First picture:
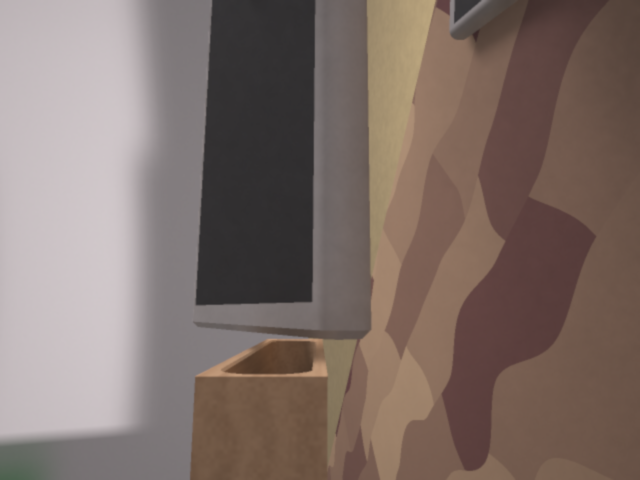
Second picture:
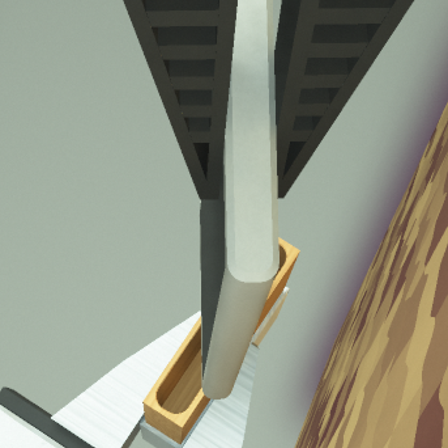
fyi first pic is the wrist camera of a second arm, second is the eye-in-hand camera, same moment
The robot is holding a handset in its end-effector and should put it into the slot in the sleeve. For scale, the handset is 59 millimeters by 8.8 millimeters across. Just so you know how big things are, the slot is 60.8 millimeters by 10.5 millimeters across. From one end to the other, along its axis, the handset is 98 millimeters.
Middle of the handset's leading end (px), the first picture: (259, 331)
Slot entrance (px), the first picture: (285, 350)
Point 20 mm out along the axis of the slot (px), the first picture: (286, 240)
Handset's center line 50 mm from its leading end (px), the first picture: (266, 88)
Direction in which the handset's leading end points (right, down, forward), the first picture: [-0.01, 0.99, -0.17]
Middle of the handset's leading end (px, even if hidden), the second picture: (215, 301)
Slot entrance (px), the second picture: (222, 325)
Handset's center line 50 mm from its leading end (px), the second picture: (228, 229)
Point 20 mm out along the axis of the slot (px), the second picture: (227, 303)
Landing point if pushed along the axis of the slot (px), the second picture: (214, 304)
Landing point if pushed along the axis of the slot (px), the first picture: (258, 348)
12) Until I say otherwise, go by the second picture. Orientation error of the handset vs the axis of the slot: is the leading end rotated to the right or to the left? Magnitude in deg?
Left, 0.1°
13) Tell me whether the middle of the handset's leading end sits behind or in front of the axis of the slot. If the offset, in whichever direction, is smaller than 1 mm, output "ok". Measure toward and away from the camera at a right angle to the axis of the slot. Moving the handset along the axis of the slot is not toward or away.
Behind
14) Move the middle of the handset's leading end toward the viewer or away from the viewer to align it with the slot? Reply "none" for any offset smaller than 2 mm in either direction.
Toward
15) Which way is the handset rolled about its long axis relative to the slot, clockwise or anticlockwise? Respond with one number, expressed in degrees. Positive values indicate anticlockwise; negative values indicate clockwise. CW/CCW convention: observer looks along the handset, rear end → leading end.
34.0
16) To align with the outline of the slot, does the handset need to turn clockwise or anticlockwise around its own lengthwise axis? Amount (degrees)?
Clockwise, 34.0°
